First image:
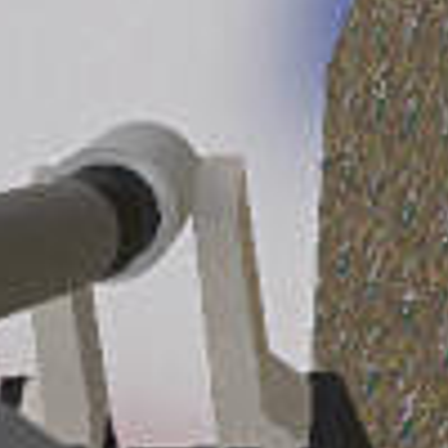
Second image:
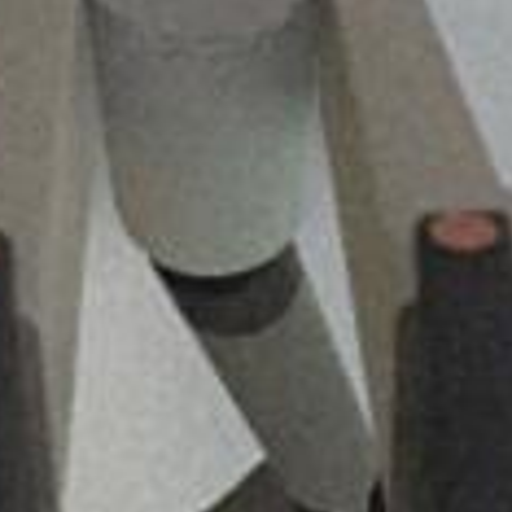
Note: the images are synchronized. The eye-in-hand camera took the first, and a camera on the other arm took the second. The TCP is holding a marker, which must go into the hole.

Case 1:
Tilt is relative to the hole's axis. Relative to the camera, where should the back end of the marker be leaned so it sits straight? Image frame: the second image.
Toward the camera
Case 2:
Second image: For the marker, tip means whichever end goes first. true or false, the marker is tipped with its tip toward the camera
true
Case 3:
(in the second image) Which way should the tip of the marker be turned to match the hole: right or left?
Right
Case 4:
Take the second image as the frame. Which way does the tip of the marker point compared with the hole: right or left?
Left
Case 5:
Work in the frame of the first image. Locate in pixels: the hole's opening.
(105, 216)
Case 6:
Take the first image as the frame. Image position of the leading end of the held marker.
(95, 225)
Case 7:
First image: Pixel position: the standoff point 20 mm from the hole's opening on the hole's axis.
(86, 233)
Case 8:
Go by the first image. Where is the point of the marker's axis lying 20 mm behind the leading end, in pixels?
(50, 238)
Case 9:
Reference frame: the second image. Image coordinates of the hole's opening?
(211, 187)
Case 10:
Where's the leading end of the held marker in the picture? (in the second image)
(212, 230)
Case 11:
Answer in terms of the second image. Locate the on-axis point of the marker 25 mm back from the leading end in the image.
(250, 305)
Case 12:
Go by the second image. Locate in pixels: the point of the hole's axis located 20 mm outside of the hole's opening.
(214, 263)
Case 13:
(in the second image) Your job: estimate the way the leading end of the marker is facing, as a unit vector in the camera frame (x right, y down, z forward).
[-0.23, -0.52, -0.82]
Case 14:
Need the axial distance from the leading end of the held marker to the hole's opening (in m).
0.0111
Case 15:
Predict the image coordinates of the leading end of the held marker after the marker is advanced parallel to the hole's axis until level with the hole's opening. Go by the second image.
(211, 186)
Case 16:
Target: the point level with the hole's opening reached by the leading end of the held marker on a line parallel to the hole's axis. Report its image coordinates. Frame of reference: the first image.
(105, 215)
